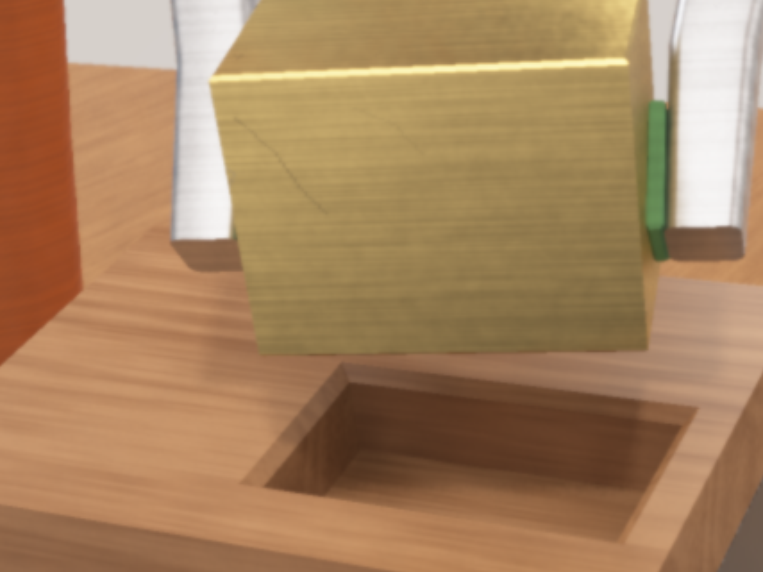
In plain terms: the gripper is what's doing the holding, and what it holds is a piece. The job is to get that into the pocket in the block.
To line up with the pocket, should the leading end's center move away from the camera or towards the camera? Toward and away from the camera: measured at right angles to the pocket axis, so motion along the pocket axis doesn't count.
Towards
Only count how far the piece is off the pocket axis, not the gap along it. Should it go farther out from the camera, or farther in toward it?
Farther in toward the camera, 3.8 mm.
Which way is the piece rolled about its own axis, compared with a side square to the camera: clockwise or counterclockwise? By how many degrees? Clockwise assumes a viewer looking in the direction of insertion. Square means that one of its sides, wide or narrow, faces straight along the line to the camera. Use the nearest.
12° clockwise
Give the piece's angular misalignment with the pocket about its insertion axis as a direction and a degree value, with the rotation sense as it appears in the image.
anticlockwise 14 deg
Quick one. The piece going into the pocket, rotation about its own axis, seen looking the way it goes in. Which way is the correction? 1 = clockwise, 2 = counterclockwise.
1
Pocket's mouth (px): [470, 445]
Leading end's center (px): [466, 301]
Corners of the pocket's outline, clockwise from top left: [347, 370], [681, 413], [614, 532], [258, 477]
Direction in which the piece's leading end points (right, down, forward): [0.11, 0.85, 0.51]
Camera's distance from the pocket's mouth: 27.3 cm
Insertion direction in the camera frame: [0.11, 0.85, 0.51]
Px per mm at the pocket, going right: 7.3
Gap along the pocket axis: 20.3 mm
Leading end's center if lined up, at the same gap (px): [454, 316]
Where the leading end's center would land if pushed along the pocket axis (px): [482, 429]
